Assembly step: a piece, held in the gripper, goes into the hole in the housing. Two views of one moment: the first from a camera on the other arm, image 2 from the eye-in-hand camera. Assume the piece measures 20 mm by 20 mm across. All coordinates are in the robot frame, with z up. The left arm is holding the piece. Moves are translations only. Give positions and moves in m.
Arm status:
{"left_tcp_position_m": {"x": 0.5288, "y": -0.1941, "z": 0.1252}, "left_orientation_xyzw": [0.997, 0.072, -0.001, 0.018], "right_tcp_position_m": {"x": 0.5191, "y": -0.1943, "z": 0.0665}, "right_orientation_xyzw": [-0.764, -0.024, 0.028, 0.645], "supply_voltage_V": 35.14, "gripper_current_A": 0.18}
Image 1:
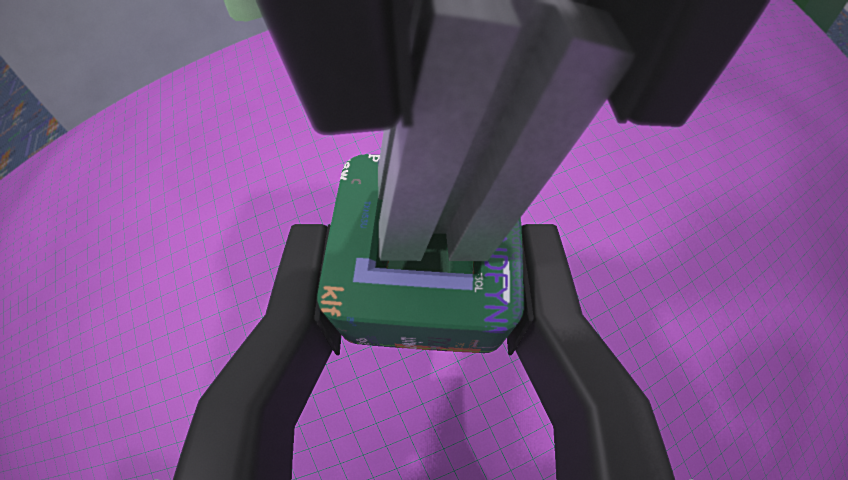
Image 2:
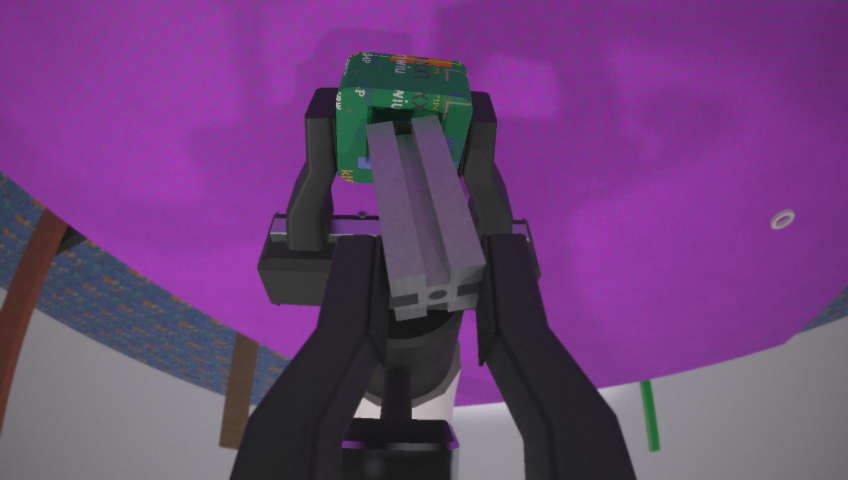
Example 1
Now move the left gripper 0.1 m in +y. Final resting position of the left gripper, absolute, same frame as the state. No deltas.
{"x": 0.5288, "y": -0.0941, "z": 0.1252}
